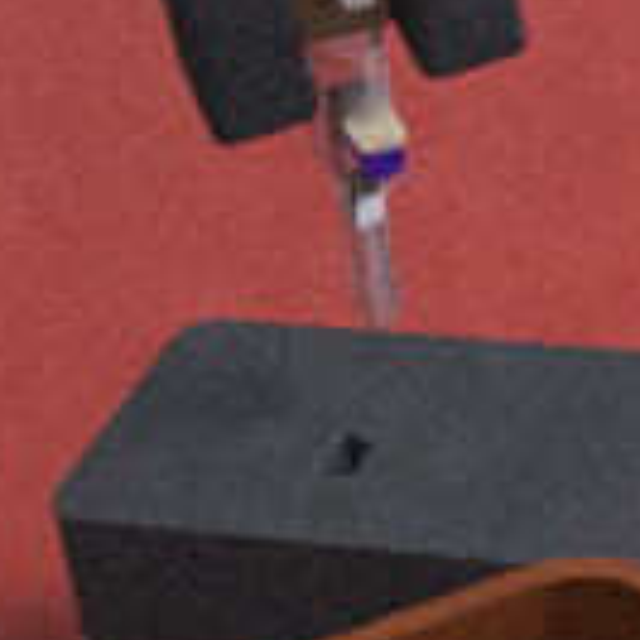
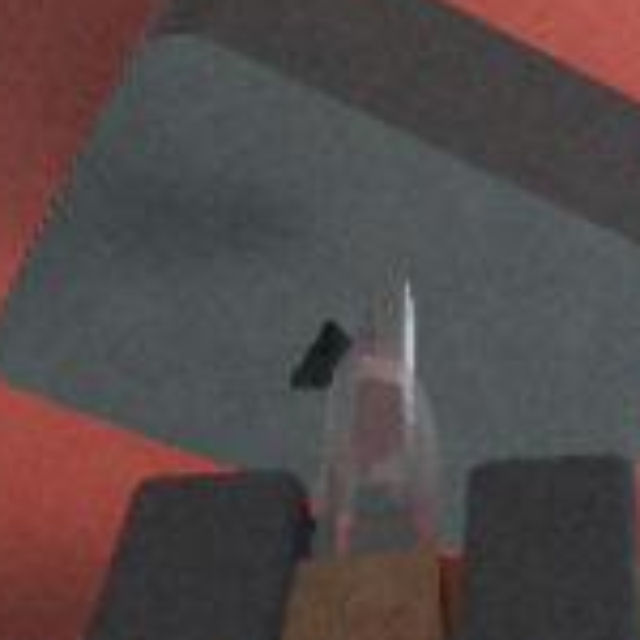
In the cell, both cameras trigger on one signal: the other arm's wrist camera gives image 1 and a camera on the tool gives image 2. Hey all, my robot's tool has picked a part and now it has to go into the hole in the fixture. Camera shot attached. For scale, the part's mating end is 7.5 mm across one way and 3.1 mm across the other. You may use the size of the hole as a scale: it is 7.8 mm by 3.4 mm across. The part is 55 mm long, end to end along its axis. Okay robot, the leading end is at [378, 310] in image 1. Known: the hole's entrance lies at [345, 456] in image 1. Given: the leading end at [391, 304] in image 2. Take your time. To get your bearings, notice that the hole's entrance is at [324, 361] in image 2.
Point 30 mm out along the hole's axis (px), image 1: [296, 162]
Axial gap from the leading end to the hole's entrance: 8 mm
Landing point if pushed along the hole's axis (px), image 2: [394, 246]
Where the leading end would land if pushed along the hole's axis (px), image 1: [389, 384]
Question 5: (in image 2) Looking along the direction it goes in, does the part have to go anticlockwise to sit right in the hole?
No
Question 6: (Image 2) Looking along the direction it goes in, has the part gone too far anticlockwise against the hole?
Yes
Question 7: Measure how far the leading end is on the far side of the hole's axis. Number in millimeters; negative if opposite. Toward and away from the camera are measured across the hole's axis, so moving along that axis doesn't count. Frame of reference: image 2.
-12
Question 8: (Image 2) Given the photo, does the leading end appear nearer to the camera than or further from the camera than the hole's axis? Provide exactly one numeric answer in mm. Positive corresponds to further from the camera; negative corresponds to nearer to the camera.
-12
